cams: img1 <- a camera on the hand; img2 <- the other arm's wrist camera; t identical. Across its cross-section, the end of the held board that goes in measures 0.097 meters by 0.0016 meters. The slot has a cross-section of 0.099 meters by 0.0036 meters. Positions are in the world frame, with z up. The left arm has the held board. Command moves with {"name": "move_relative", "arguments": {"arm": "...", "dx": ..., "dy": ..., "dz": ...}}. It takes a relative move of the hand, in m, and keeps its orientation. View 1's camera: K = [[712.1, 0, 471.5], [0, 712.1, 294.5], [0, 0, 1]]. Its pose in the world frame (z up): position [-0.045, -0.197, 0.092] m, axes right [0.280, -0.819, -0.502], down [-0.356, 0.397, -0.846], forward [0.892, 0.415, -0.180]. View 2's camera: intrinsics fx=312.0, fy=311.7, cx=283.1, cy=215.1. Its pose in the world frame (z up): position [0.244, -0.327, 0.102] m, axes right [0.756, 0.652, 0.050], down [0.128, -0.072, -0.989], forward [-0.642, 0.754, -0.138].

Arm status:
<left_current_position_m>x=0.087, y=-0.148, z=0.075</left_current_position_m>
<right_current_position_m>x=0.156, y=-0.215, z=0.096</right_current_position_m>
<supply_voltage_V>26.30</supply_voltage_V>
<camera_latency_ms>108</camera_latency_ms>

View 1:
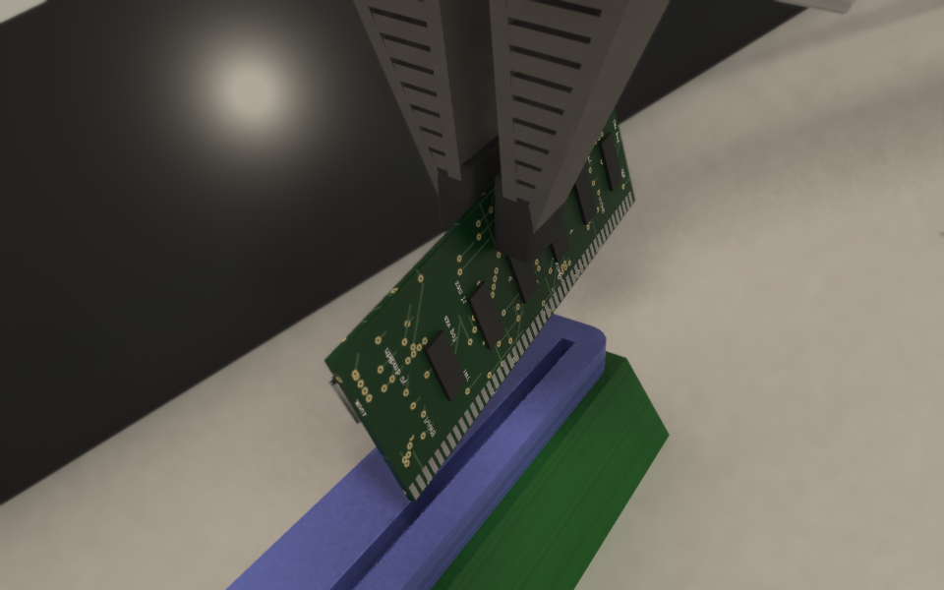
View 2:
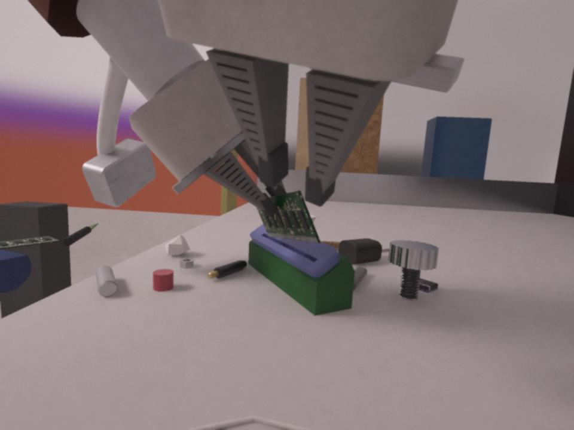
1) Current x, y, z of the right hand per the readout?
x=0.156, y=-0.215, z=0.096
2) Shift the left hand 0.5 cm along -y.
{"name": "move_relative", "arguments": {"arm": "left", "dx": 0.000, "dy": -0.005, "dz": 0.000}}
